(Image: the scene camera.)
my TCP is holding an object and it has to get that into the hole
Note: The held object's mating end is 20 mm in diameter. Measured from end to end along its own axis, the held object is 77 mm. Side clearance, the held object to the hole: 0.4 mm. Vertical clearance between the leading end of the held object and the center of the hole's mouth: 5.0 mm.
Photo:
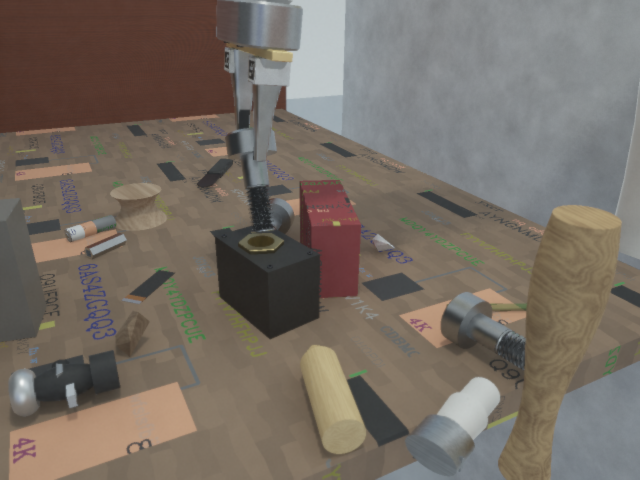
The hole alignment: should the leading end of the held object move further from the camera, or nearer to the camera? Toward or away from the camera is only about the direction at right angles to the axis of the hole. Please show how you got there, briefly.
Bottom at [263, 231], hole at [261, 241]
Gap along the axis ≈ 5.0 mm
Pushed straight in, it lands at [263, 237]
Its miss has a component of 3.6 px further from the camera
Scale that way ≈ 0.55 px/mm
Offset = 3.6 / 0.55 = 6.5 mm
So: Nearer
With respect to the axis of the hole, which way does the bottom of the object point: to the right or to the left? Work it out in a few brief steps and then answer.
Bottom at [263, 231]
50 mm back along its center line: [254, 167]
If it were straight, that would be at [261, 169]
The difference has a component of 6.9 px to the left
At about 1.34 px/mm, that's 6.9 / 1.34 = 5.1 mm
Its top leans asin(5.1 / 50) = 6° that way, so its bottom points to the right
So: Right
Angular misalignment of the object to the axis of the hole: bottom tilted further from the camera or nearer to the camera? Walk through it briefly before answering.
If it were straight, the object would be seen about 66° from end-on
It's seen about 90° from end-on
Its top leans 90 - 66 = 24° further from the camera, so its bottom points nearer to the camera
So: Nearer
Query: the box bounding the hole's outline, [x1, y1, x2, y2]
[247, 235, 274, 247]
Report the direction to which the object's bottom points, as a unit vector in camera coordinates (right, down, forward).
[0.14, 0.99, 0.03]
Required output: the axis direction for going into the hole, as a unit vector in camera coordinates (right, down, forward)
[-0.01, 0.91, 0.42]
